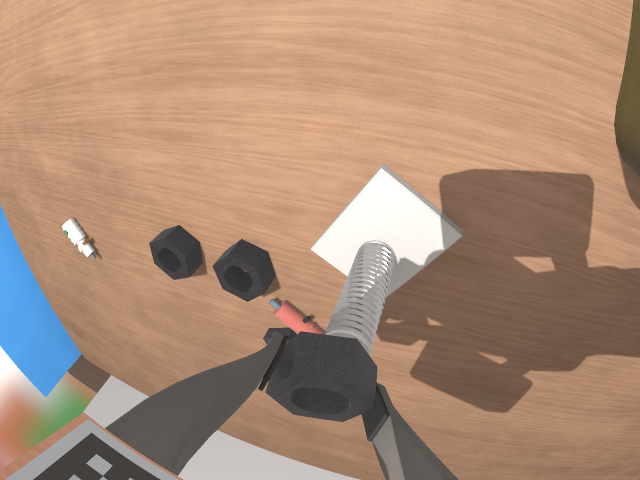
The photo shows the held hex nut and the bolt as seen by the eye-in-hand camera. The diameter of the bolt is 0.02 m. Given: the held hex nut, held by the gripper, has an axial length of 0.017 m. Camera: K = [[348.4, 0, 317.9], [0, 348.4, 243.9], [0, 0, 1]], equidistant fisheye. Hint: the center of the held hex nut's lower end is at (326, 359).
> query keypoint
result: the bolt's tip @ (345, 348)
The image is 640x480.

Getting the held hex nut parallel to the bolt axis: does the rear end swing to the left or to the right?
Left
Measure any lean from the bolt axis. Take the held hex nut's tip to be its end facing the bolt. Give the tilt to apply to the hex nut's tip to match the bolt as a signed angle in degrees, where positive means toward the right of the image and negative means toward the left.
+10°
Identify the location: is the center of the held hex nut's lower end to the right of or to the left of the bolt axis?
Left
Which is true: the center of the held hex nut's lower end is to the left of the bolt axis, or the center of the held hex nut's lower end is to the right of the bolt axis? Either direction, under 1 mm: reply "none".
Left
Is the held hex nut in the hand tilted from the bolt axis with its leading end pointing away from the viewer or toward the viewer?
Toward
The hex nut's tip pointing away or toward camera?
toward
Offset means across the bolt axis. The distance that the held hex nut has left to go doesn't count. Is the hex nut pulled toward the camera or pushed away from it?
pulled
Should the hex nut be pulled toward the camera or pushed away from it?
pushed
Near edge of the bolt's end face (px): (351, 334)
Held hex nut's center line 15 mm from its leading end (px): (320, 396)
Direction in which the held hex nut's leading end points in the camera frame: [0.15, -0.63, 0.76]
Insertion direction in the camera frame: [0.31, -0.56, 0.77]
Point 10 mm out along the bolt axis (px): (338, 368)
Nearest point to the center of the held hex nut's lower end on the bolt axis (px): (338, 368)
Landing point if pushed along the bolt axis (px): (334, 339)
